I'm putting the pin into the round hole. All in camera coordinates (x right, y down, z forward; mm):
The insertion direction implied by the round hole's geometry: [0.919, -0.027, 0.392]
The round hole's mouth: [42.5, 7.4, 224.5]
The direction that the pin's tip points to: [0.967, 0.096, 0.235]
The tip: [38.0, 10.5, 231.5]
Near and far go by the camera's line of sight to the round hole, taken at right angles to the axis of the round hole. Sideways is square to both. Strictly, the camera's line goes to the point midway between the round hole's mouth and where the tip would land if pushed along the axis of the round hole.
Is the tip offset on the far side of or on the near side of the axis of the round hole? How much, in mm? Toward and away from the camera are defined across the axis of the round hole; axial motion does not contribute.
8.4 mm to the far side
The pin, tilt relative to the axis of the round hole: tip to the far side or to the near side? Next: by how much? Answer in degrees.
9.0° to the near side
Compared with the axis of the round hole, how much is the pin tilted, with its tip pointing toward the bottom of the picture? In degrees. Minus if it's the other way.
7.6
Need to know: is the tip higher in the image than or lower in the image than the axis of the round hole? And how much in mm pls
2.6 mm lower
